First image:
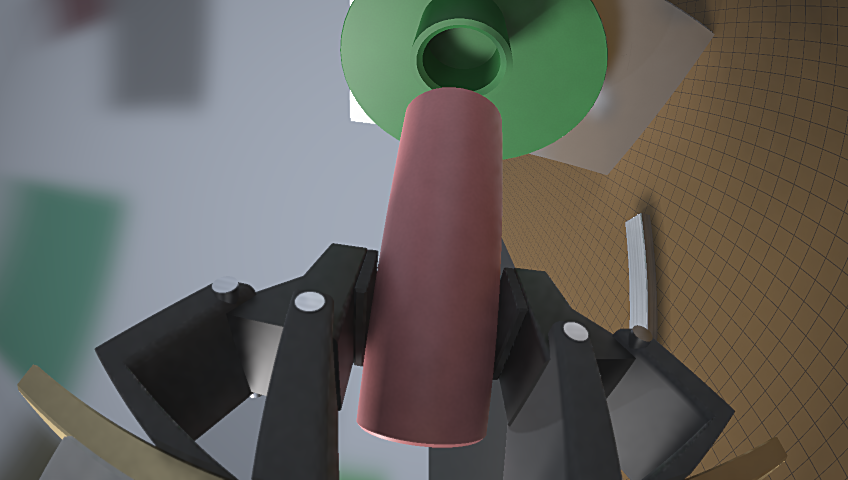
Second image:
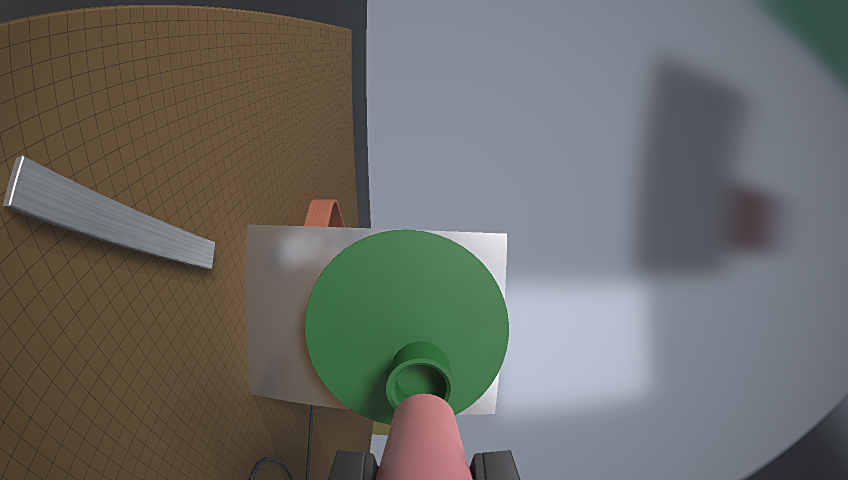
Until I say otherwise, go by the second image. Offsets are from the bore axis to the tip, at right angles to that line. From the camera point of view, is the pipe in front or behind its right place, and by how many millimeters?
Behind, 0.8 mm
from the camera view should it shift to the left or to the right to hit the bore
to the left
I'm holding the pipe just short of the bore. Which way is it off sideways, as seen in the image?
Right.
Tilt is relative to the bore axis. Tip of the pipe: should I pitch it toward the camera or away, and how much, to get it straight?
Toward, 8.5°
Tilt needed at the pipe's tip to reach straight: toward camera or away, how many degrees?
Toward, 8.5°
